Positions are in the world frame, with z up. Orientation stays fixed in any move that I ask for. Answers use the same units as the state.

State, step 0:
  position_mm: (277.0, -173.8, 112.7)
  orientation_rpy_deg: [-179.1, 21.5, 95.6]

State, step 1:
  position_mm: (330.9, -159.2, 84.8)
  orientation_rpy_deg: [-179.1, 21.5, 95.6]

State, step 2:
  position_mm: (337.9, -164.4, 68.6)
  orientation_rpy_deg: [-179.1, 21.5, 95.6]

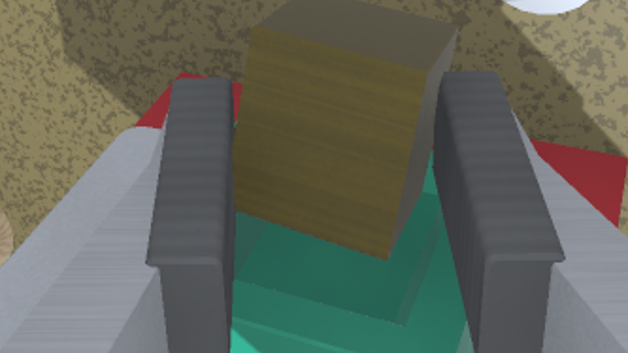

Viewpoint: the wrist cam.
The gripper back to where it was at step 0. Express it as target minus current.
(-60.9, -9.4, 44.1)

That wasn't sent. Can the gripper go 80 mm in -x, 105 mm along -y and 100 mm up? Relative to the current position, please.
(-80.0, -105.0, 100.0)
